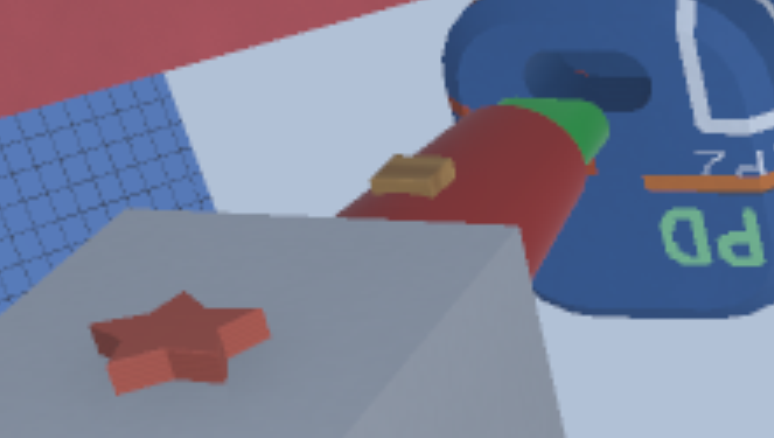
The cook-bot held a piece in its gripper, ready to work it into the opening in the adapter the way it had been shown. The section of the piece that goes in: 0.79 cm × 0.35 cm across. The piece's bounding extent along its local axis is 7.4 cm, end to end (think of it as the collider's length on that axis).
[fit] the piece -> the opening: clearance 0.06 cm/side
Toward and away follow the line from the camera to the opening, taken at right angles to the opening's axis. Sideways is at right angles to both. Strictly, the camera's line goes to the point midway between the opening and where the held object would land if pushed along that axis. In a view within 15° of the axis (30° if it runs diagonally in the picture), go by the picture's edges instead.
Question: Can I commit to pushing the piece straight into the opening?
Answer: Not yet. Roll the piece 2 degrees counterclockwise, as seen from its rear end. Then guide it straight in.

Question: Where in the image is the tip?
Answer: x=553, y=121

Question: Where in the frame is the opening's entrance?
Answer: x=587, y=81

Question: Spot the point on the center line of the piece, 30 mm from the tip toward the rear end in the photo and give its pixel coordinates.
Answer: x=371, y=329

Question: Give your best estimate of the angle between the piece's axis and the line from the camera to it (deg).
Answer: 32 degrees

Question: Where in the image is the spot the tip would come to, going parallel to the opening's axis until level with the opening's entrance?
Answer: x=586, y=82
